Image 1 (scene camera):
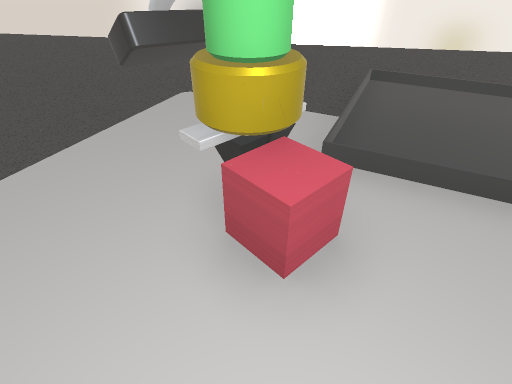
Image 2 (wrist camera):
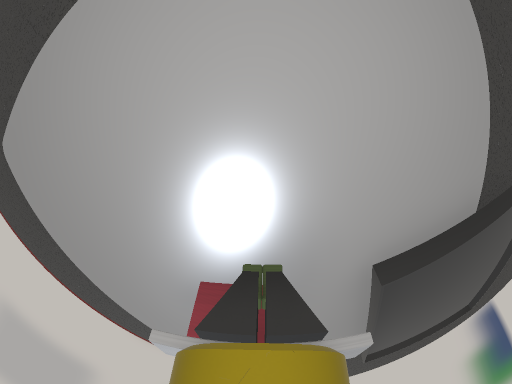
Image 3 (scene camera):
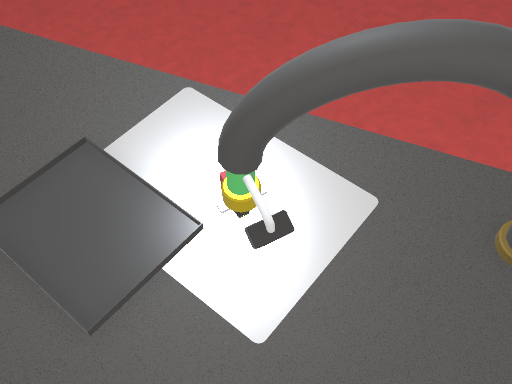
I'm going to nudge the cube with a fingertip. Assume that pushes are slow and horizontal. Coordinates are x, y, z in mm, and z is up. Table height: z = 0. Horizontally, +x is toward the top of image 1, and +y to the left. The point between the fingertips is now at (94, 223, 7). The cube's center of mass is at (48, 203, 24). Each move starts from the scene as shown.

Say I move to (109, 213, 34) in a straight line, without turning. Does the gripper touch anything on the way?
No.

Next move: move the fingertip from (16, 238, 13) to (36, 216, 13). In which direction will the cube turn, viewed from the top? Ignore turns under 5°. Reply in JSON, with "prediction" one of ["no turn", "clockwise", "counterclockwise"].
{"prediction": "no turn"}

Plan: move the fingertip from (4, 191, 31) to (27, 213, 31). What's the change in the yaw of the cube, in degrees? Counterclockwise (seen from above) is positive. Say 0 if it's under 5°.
-20

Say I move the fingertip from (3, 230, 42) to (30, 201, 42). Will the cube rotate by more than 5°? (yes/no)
yes

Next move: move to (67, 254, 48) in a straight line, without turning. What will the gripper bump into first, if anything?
Nothing

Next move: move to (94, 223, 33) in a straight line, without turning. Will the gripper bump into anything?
No.
